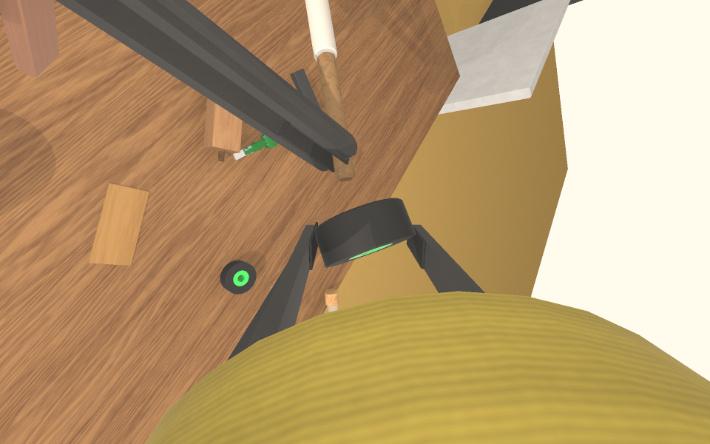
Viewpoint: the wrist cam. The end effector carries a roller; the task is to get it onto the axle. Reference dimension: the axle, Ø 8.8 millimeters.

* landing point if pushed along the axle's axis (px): (352, 180)
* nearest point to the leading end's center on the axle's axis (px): (351, 216)
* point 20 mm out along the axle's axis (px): (353, 223)
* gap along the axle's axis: 1.69 cm
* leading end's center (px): (358, 216)
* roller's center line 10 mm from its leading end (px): (365, 237)
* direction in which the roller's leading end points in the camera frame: [-0.34, -0.93, 0.16]
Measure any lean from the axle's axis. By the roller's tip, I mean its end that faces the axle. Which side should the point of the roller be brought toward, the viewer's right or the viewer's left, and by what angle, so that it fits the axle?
The viewer's right, 10°
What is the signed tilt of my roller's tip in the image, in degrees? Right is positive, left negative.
-10°
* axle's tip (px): (345, 179)
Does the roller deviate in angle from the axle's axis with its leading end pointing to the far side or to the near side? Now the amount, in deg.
1° to the far side
